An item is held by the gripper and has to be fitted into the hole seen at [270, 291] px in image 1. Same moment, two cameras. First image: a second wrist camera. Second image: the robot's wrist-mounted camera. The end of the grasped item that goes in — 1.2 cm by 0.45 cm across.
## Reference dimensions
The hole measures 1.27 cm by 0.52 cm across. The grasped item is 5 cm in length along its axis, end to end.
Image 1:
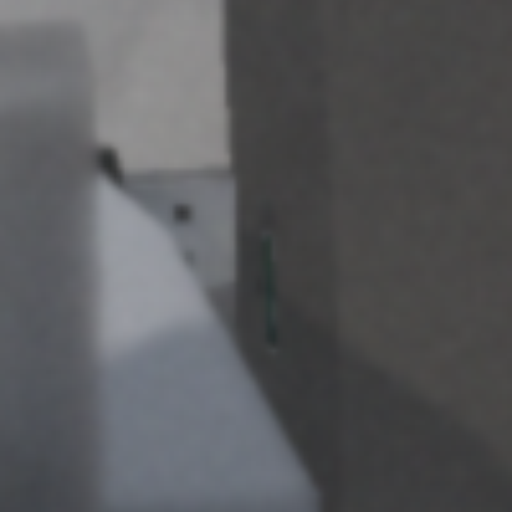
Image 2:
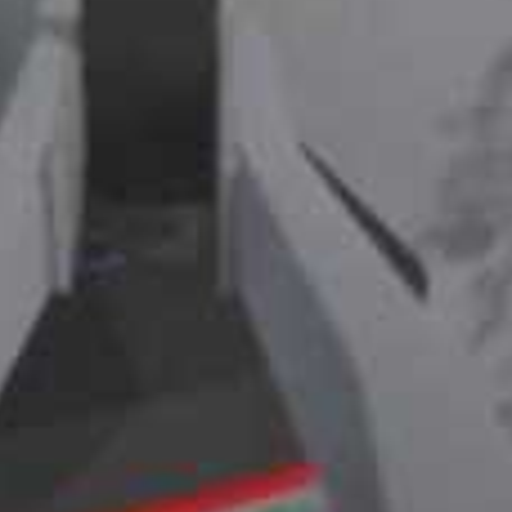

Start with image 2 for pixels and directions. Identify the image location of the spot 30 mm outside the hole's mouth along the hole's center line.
(74, 89)
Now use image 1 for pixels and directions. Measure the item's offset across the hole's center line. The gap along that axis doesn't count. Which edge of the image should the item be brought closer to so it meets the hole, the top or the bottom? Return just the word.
bottom
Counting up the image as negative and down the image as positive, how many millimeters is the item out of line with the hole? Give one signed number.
-7.3 mm
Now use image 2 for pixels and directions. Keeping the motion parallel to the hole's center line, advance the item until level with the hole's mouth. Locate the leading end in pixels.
(154, 276)
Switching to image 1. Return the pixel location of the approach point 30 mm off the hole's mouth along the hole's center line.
(1, 305)
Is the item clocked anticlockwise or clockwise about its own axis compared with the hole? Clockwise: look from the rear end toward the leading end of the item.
Clockwise
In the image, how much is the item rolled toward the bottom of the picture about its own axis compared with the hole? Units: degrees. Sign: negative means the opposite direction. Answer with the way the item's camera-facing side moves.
22.6
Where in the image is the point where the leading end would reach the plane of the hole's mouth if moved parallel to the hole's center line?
(281, 223)
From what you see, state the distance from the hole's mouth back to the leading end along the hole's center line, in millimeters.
5.1
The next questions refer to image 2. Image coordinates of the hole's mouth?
(82, 254)
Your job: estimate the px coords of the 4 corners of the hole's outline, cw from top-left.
(34, 251), (118, 235), (130, 255), (44, 272)
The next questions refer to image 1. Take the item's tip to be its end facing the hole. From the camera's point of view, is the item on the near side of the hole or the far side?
The near side.
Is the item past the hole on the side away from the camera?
No
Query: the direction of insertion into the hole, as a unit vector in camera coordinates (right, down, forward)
[1.00, -0.04, -0.02]
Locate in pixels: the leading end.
(234, 226)
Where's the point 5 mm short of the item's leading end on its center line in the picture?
(187, 228)
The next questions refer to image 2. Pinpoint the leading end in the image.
(153, 250)
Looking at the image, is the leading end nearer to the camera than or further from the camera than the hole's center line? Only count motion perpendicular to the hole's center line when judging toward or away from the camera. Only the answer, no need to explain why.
Nearer
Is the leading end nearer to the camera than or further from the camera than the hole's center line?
Nearer
